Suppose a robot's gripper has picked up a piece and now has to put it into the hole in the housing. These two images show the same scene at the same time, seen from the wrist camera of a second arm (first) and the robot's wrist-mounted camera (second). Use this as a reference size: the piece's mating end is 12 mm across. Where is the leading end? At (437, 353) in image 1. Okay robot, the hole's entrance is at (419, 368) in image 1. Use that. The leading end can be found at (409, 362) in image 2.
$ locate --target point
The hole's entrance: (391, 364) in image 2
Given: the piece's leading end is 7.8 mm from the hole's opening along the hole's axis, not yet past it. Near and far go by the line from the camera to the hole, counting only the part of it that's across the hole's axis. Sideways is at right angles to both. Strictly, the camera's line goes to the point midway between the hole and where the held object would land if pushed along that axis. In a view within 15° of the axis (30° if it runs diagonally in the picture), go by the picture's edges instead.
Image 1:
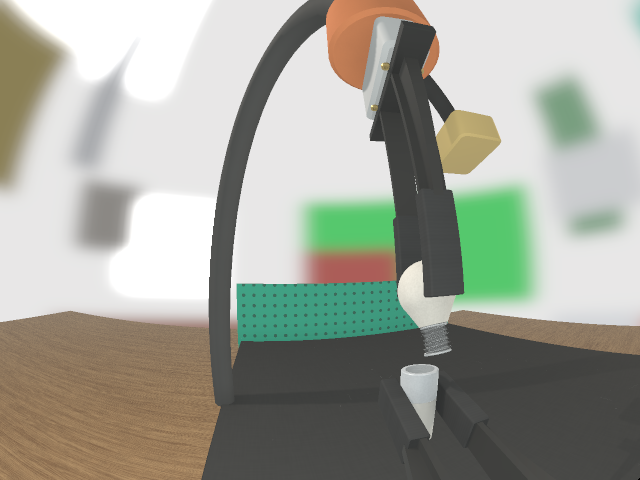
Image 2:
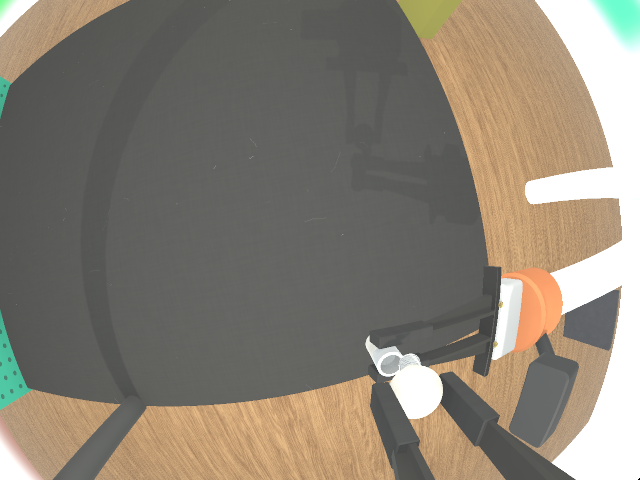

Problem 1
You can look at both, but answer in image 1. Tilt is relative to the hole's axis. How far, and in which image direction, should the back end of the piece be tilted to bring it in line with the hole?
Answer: 10° to the right
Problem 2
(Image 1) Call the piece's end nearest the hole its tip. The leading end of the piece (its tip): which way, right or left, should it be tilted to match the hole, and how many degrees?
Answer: Left, 10°
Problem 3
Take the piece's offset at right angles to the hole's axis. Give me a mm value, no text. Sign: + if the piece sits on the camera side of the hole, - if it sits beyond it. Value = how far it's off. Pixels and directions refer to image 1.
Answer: 5.0
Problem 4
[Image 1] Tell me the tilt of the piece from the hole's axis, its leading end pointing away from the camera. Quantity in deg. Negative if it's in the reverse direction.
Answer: -10
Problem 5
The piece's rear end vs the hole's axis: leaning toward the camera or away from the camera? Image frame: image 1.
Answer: away
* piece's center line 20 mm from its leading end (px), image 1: (430, 306)
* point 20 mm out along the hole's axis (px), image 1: (421, 323)
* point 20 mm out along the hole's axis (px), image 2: (402, 382)
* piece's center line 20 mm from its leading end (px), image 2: (413, 383)
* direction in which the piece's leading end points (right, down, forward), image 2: [0.23, -0.06, 0.97]
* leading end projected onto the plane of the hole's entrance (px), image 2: (404, 356)
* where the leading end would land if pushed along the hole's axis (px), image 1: (437, 371)
